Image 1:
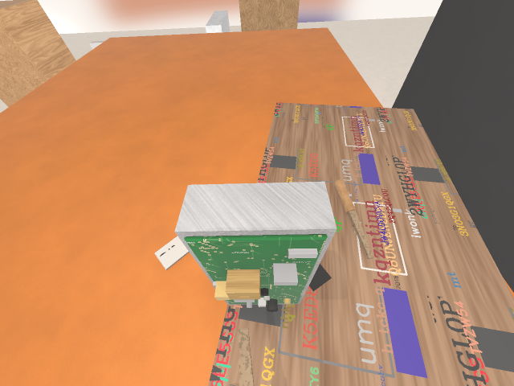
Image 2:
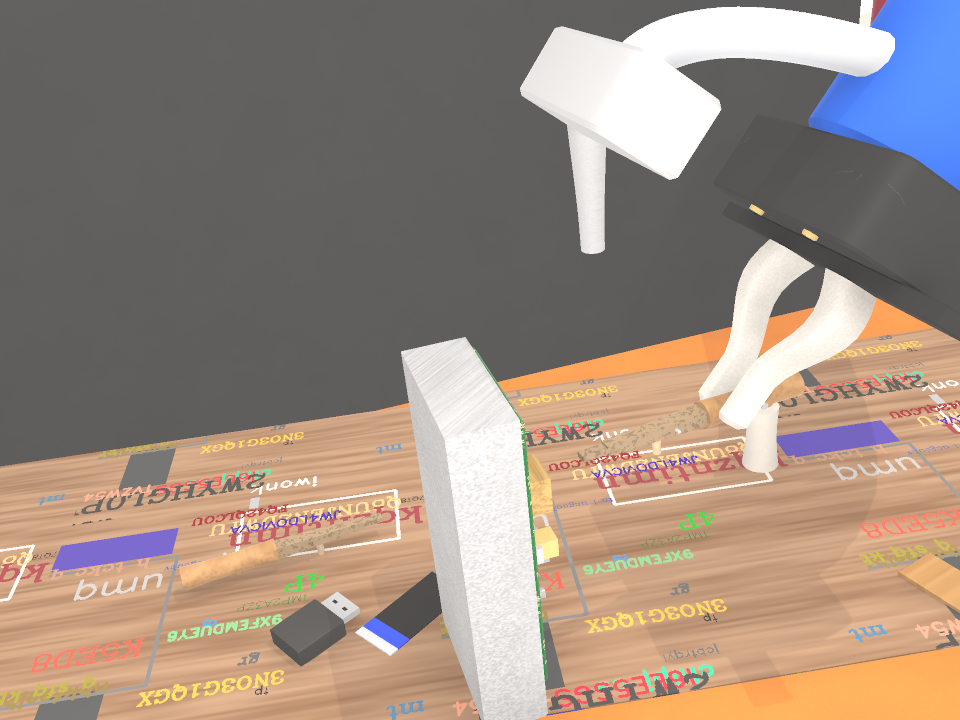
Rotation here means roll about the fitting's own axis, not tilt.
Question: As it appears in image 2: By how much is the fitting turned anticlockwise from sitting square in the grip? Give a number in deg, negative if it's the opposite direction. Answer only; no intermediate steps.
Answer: -5
